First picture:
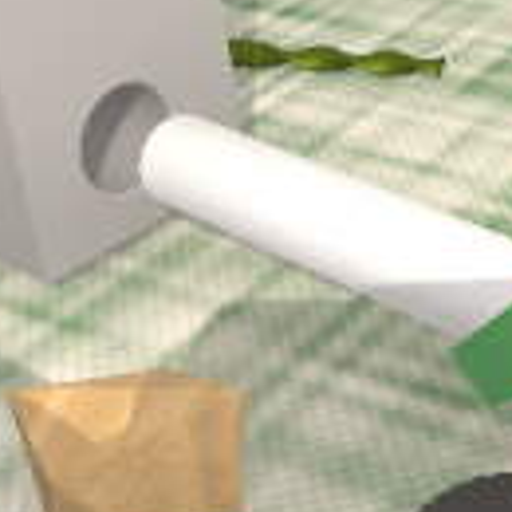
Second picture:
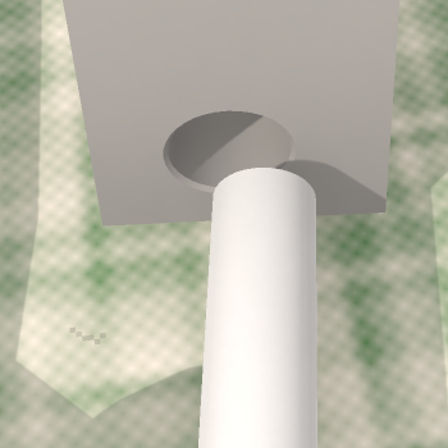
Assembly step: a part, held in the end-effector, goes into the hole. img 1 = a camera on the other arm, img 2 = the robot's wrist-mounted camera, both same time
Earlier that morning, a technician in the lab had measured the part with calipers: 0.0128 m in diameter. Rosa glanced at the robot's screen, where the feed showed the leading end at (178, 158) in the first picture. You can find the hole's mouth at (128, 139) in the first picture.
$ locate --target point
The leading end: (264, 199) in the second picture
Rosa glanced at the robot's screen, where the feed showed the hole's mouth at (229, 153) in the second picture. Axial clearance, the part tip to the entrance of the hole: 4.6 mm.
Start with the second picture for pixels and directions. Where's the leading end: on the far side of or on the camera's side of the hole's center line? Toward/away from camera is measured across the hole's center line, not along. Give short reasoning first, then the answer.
The second picture: leading end at (264, 199), hole at (229, 153)
The first picture: leading end at (178, 158), hole at (128, 139)
Let g be the gap along the axis, d the offset away from the second picture's camera, and s the offset to the right in the second picture
s ≈ 4.1 mm
In the second picture it looks 5.8 mm out along the axis: 0.78 g + 0.62 d - 0.01 s = 5.8
In the first picture it looks 0.2 mm across the axis (down is positive): 0.78 d - 0.63 s = 0.2
Solving: g = 4.7 mm, d = 3.6 mm
Answer: far side
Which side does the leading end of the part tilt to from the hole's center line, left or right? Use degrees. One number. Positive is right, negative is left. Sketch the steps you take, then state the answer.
Leading end at (264, 199)
30 mm back along its center line: (258, 424)
If it were straight, that would be at (274, 423)
The difference has a component of 16.1 px left
At about 9.21 px/mm, that's 16.1 / 9.21 = 1.7 mm
Its rear end leans asin(1.7 / 30) = 3° that way, so its leading end points right
Answer: +3
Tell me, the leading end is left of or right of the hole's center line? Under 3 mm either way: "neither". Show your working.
Leading end at (264, 199), hole at (229, 153)
Gap along the axis ≈ 4.6 mm
Pushed straight in, it lands at (263, 169)
Its miss has a component of 32.7 px right
Scale that way ≈ 7.99 px/mm
Offset = 32.7 / 7.99 = 4.1 mm
Answer: right
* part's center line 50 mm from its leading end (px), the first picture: (448, 272)
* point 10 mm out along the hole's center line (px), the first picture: (179, 158)
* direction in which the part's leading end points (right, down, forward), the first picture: [-0.77, -0.26, 0.59]
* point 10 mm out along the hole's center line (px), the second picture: (231, 220)
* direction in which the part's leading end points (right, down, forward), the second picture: [0.00, -0.70, 0.71]
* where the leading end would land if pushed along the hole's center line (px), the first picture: (155, 150)
